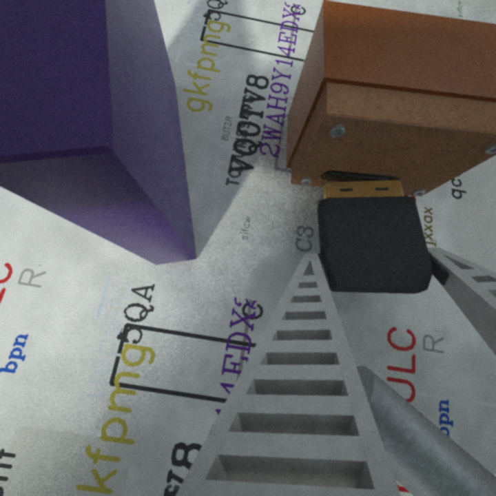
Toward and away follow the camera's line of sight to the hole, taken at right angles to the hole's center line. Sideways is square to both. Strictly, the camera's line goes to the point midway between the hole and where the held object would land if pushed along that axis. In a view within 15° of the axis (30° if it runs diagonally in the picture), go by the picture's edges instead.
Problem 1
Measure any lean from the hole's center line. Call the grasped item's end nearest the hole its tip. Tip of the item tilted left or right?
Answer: Left
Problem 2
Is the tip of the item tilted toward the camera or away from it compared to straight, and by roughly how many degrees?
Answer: Away from the camera, 9°
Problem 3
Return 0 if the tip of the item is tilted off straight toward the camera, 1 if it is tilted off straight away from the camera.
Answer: 1
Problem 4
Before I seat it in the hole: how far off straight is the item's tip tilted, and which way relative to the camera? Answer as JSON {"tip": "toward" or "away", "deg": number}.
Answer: {"tip": "away", "deg": 9}
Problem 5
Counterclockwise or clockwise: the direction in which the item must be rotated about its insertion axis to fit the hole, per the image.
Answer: clockwise
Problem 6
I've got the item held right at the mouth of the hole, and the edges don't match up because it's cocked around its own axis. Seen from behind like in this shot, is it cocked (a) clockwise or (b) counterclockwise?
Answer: b
